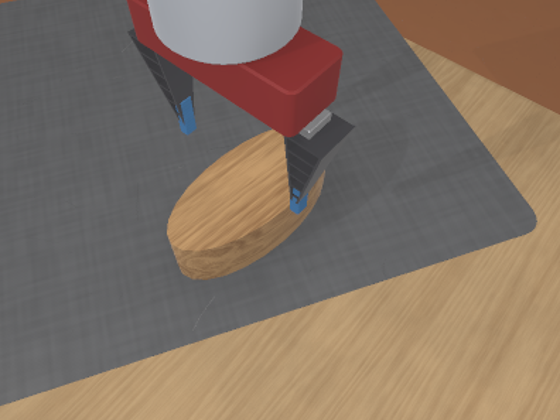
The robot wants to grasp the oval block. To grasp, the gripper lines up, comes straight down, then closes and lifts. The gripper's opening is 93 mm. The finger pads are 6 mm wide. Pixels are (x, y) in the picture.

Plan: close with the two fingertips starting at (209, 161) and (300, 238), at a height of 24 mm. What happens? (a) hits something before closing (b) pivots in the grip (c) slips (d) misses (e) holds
e
